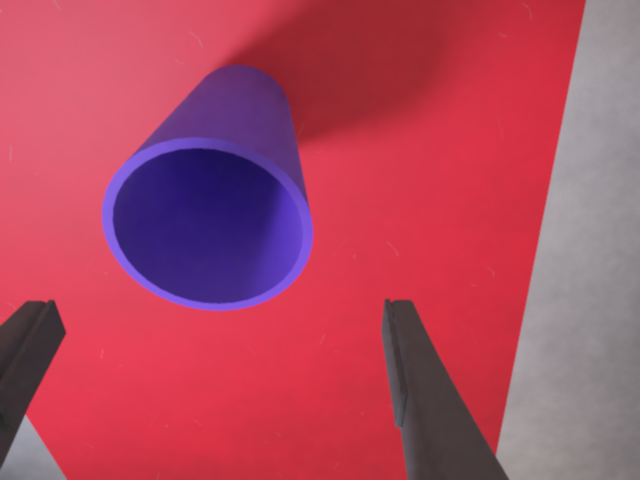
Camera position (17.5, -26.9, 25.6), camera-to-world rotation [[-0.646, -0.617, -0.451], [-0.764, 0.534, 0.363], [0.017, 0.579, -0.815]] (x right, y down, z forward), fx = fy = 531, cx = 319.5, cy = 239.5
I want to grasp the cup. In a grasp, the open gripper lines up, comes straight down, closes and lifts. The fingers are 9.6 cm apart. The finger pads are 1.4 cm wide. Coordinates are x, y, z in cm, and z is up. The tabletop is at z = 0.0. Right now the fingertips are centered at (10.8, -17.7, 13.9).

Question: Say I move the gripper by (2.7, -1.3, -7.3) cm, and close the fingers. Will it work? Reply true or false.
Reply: true
